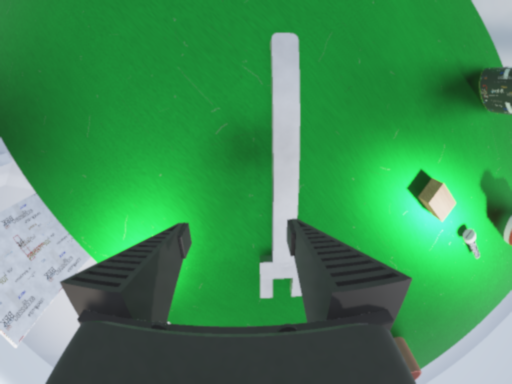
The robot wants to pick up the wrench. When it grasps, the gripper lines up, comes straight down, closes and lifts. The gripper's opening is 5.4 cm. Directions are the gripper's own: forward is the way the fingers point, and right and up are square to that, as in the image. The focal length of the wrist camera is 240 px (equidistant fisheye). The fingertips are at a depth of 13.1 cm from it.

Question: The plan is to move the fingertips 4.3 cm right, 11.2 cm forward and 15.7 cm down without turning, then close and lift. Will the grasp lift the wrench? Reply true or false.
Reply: false

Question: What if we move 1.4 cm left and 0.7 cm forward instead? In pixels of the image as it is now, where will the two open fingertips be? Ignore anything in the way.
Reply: (171, 227) and (260, 225)

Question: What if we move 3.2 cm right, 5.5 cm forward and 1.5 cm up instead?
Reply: (246, 178) and (317, 176)

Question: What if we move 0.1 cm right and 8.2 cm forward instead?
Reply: (212, 187) and (274, 185)

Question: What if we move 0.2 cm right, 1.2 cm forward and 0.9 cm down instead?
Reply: (199, 236) and (286, 233)
